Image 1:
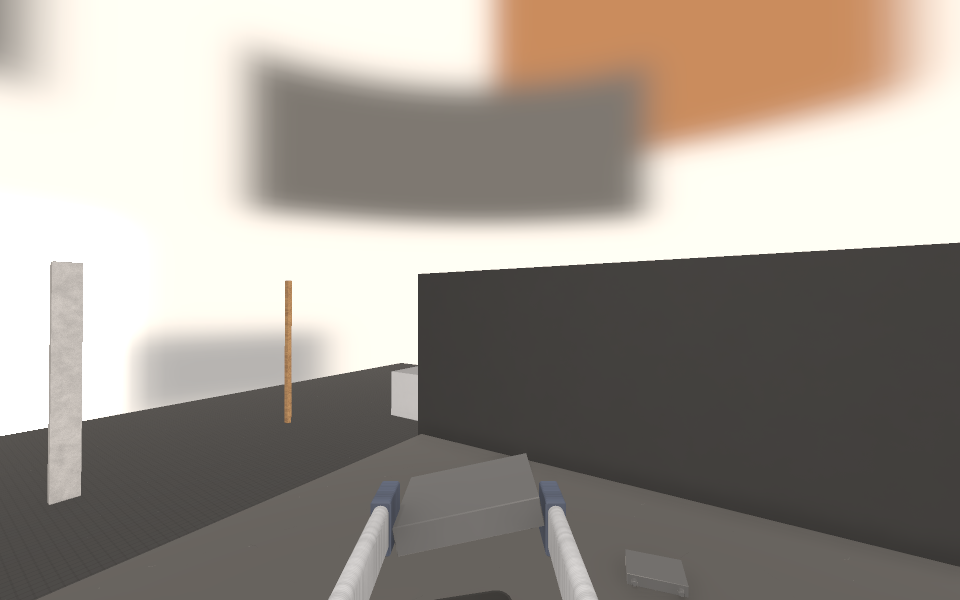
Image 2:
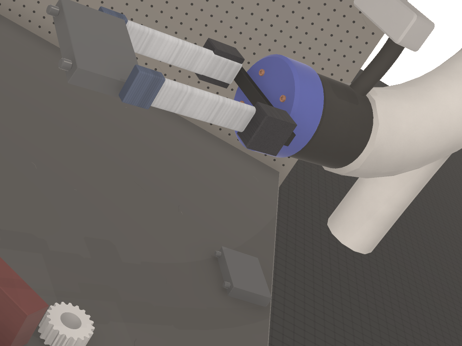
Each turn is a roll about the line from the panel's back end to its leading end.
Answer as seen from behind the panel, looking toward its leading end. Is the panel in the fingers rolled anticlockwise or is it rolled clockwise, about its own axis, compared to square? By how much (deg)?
anticlockwise, 12°

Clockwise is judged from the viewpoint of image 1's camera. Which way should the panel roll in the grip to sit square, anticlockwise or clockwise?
clockwise

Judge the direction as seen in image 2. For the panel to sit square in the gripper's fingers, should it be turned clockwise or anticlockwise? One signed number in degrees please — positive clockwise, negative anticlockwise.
-12
